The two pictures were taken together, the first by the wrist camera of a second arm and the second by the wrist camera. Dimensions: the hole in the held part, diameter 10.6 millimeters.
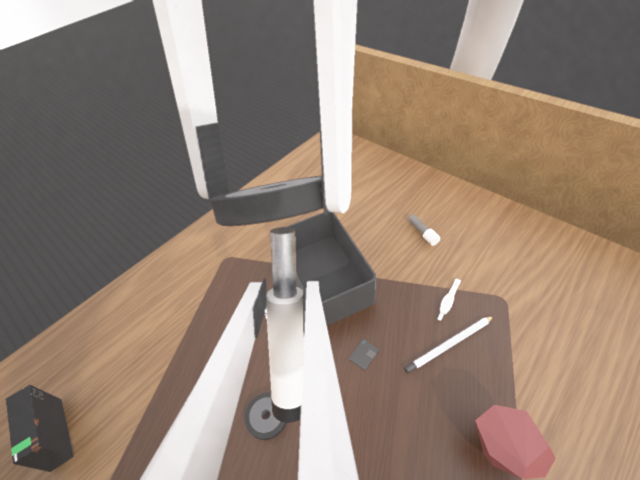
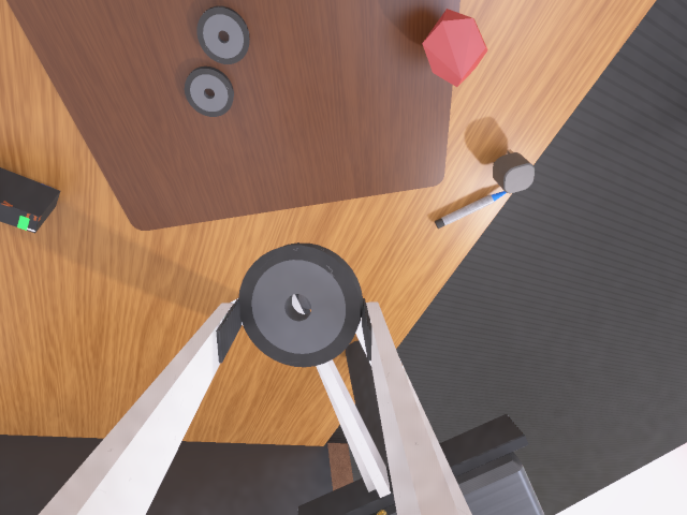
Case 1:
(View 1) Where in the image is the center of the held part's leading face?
(278, 210)
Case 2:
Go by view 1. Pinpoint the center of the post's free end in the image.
(282, 230)
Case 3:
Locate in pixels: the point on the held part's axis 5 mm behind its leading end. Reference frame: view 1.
(276, 197)
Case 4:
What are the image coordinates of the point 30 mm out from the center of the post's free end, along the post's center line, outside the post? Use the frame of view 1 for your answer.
(279, 152)
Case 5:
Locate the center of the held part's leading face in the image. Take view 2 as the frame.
(304, 301)
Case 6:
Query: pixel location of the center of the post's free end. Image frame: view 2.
(309, 298)
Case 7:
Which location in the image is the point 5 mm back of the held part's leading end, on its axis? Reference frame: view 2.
(301, 304)
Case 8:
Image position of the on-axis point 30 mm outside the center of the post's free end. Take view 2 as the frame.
(305, 320)
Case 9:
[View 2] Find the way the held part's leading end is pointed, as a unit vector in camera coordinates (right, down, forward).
[0.15, -0.16, 0.98]
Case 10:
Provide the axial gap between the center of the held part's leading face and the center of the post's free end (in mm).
7.7 mm
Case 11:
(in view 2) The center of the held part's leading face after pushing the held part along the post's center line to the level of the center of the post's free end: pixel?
(305, 296)
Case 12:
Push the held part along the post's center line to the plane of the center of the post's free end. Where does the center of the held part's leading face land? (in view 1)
(279, 229)
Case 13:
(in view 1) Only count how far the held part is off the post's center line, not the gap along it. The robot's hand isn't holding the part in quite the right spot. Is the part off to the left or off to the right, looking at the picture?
It's off to the left.
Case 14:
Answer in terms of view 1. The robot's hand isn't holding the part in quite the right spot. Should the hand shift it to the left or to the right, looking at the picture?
It should shift it to the right.
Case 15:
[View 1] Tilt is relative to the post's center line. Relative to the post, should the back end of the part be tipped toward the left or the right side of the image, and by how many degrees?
Toward the right side, 9 degrees
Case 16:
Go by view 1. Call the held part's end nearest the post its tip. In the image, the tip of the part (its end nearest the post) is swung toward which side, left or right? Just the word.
right
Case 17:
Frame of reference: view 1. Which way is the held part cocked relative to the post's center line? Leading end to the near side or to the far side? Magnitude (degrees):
Near side, 6°
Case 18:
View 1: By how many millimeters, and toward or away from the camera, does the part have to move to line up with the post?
1.5 mm toward the camera.
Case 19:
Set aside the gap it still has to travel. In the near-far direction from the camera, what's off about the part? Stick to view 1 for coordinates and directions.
It's too far from the camera.
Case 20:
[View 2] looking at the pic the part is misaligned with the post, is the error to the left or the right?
to the left
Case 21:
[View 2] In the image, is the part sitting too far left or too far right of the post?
Left
